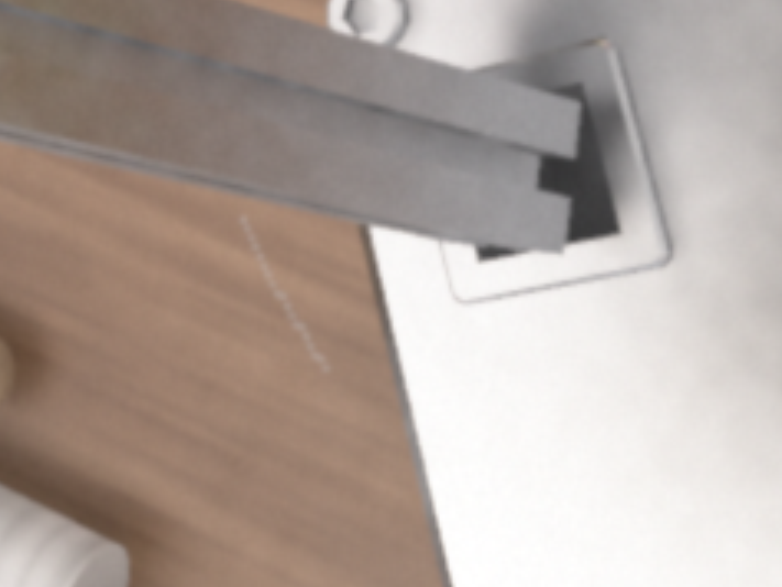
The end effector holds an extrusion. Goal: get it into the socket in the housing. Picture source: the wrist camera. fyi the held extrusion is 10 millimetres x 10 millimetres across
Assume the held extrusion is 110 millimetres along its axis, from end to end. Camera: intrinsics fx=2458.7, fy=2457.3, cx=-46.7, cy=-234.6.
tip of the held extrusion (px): (511, 173)
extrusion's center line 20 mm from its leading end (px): (308, 121)
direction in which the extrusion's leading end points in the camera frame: [0.76, 0.26, 0.59]
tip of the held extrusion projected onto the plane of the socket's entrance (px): (531, 171)
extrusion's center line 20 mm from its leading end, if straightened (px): (397, 188)

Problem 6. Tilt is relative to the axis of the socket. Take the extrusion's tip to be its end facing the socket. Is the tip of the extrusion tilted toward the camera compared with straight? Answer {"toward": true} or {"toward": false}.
{"toward": true}

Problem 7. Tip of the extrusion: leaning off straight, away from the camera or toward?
Toward

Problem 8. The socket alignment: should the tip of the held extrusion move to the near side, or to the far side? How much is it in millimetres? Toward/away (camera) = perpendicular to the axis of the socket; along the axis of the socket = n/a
0.1 mm to the far side

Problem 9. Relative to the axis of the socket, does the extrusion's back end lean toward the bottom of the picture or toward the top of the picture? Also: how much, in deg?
14° up

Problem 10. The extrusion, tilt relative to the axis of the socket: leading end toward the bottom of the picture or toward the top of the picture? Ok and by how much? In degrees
14° down

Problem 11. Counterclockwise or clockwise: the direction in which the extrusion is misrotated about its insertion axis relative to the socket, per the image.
clockwise

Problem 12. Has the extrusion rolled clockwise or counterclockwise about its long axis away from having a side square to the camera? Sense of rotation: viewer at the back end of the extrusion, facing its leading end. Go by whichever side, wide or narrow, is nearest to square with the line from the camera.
counterclockwise
